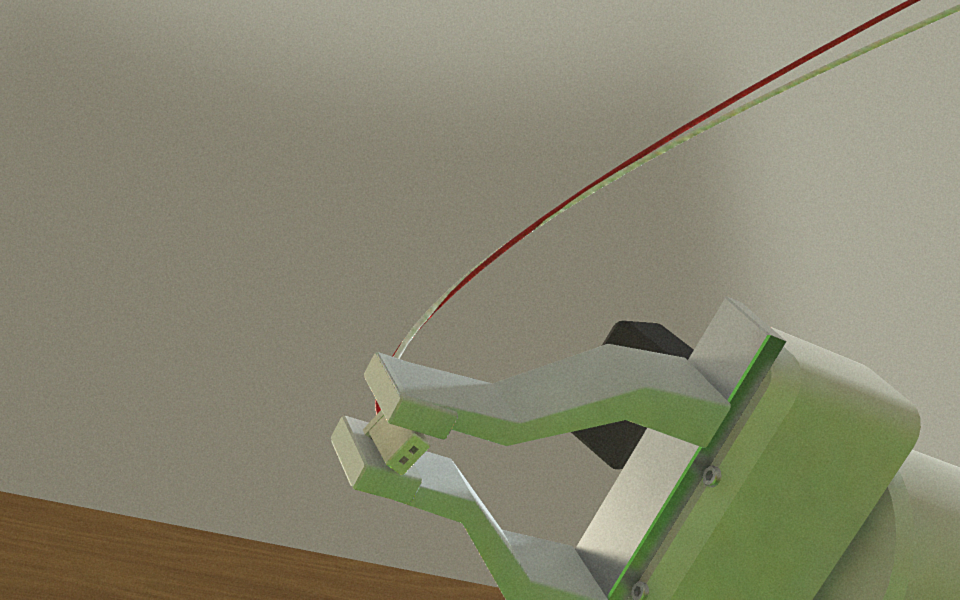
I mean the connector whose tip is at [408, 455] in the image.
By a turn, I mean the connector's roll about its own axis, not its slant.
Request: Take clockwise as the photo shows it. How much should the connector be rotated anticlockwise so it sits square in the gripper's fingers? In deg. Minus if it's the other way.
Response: +18

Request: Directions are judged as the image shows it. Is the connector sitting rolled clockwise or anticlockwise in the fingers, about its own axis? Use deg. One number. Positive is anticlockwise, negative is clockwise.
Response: -18

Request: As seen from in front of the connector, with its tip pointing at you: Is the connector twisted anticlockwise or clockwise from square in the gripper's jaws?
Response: clockwise

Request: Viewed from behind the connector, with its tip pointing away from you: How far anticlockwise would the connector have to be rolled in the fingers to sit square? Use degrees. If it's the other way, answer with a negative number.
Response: -18
